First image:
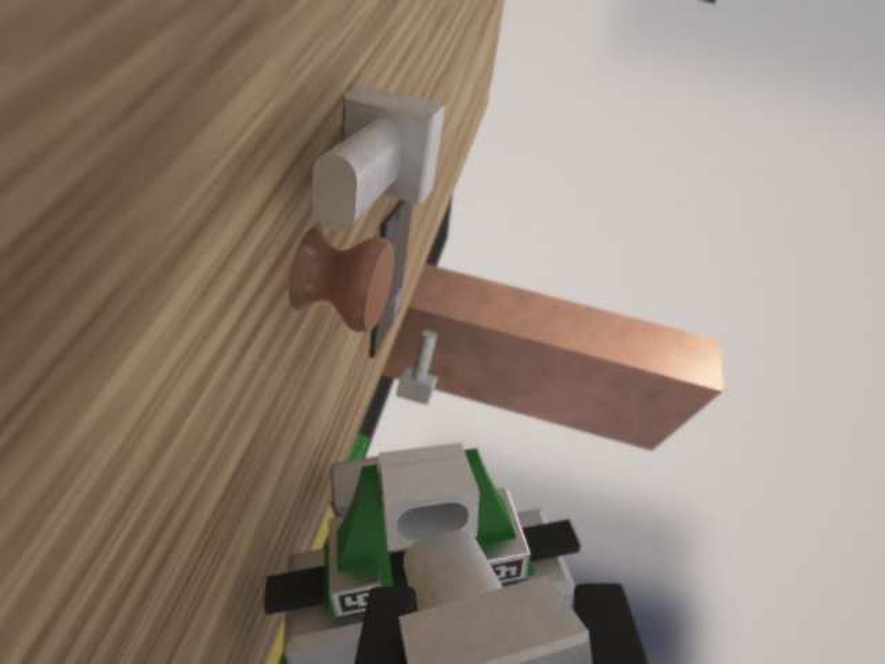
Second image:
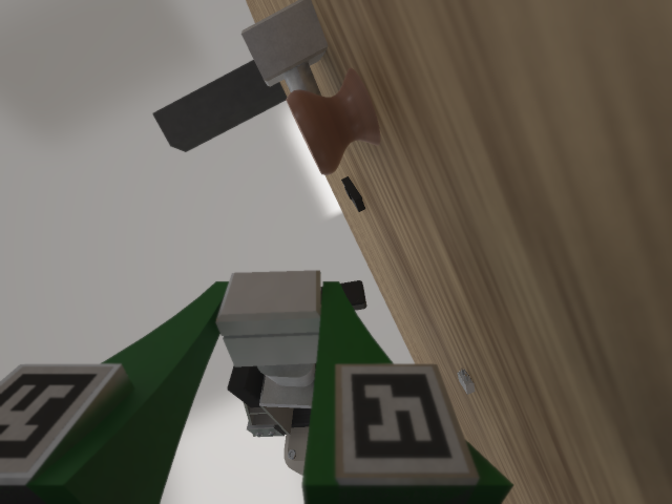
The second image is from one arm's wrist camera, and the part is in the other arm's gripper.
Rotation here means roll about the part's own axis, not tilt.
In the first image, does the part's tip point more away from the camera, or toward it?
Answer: away
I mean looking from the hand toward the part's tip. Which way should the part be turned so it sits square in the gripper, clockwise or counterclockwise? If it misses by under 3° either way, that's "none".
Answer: clockwise
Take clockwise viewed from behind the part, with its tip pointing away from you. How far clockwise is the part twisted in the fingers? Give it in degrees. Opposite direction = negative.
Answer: -5.0
